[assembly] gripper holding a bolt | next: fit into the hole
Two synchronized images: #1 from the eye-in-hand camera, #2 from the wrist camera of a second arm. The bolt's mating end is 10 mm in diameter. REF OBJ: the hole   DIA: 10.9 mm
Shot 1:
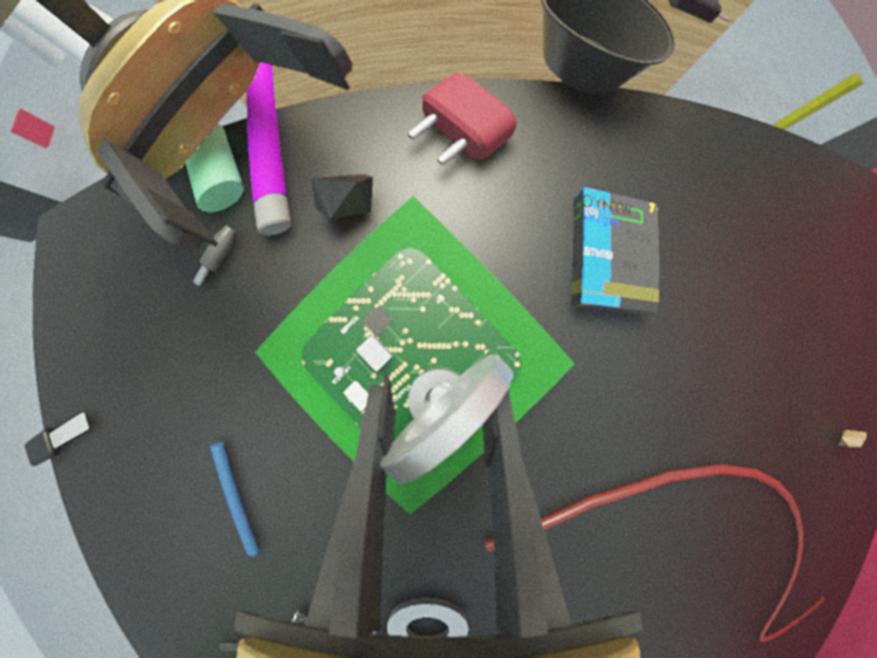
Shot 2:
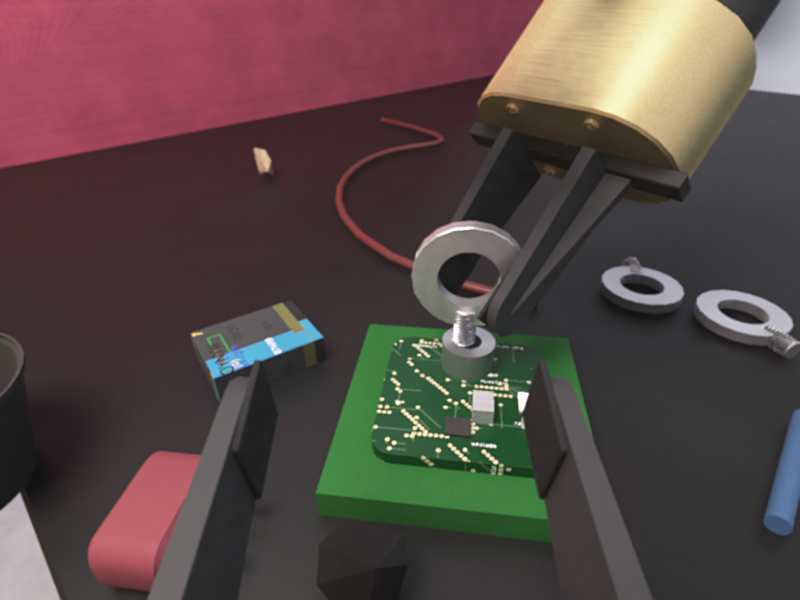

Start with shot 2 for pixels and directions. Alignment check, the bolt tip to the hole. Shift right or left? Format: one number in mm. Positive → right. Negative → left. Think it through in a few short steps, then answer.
Tip at (463, 339), hole at (468, 340)
Gap along the axis ≈ 0.2 mm
Pushed straight in, it lands at (463, 340)
Its miss has a component of 5.8 px left
Scale that way ≈ 2.41 px/mm
Offset = 5.8 / 2.41 = 2.4 mm
Answer: 2.4
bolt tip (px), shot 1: (444, 396)
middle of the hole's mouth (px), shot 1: (439, 400)
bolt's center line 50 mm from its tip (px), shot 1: (445, 437)
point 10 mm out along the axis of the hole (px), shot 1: (439, 406)
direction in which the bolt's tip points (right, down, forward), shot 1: [0.02, 0.01, 1.00]
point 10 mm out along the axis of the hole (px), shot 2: (470, 321)
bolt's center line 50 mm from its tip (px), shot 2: (472, 230)
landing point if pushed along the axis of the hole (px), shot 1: (444, 396)
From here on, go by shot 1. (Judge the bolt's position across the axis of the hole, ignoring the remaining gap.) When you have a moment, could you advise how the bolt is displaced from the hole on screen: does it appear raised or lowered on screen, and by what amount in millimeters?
Raised, 1.5 mm
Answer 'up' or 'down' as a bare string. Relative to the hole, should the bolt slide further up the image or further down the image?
down
